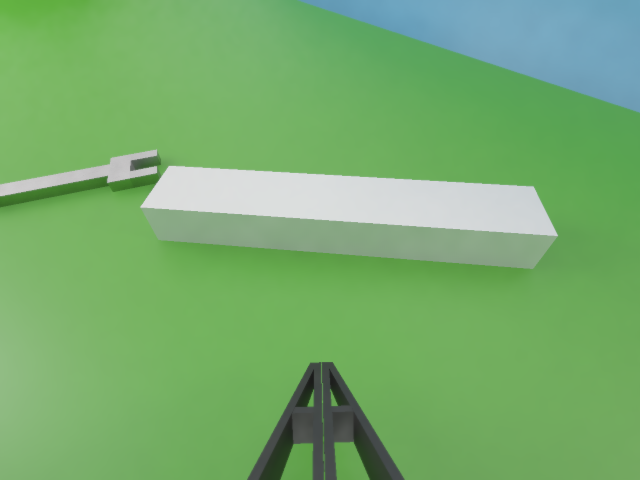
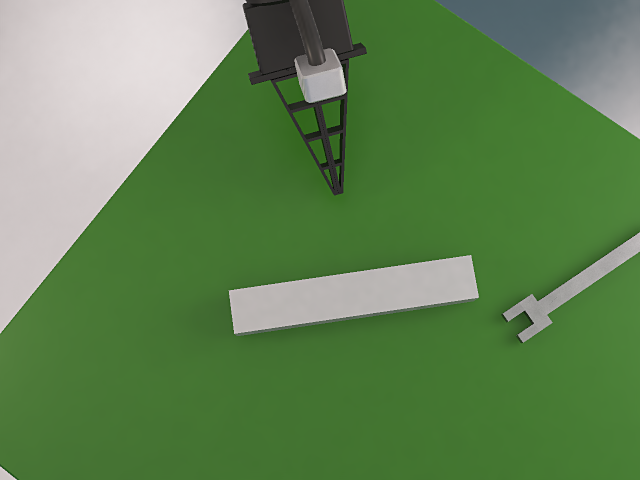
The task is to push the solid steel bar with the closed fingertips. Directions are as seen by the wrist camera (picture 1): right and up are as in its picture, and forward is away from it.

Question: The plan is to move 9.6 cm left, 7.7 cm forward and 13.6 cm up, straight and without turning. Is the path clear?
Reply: Yes

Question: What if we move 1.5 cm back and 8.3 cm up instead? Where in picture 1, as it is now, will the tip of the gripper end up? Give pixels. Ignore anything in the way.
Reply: (321, 148)
